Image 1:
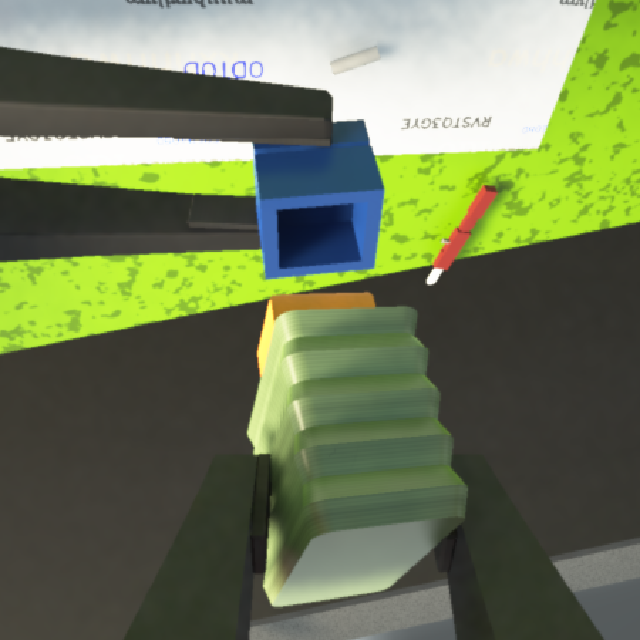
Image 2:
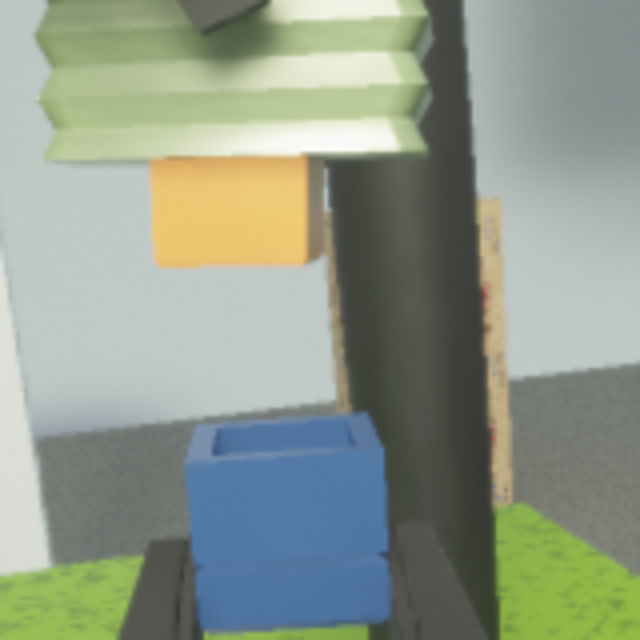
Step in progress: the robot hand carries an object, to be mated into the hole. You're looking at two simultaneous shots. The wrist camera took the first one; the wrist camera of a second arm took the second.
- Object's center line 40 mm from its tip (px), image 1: [352, 541]
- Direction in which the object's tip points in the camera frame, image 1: [-0.18, -0.80, 0.57]
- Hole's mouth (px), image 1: [321, 237]
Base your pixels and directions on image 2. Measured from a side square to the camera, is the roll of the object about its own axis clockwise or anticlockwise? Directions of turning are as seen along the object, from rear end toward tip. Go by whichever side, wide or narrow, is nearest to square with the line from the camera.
Clockwise
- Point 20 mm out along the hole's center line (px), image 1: [336, 312]
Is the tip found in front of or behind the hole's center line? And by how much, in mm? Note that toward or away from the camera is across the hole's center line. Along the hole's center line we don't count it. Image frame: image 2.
In front, 5.3 mm
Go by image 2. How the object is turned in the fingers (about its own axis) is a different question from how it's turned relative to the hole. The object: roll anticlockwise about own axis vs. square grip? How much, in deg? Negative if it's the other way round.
-10
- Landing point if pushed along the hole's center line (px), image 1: [296, 228]
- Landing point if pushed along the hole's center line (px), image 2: [256, 446]
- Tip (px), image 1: [312, 320]
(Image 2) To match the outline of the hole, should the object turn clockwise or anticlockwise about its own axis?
Anticlockwise
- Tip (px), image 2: [243, 263]
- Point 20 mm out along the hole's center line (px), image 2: [272, 287]
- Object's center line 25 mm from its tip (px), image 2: [239, 51]
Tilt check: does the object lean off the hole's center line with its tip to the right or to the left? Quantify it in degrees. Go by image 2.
Left, 3°
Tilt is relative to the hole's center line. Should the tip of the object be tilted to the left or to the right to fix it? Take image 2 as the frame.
The tip should be tilted to the right.
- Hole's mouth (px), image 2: [282, 436]
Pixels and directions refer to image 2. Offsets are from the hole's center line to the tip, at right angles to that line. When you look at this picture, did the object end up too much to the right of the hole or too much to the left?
left
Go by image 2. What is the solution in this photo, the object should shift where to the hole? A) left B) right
B
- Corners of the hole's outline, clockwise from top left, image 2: [216, 427], [346, 418], [356, 445], [210, 456]
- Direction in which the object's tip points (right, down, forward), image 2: [0.02, 0.97, 0.26]
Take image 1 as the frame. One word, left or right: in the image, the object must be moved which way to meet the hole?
right
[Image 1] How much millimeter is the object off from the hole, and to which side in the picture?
4.9 mm to the left
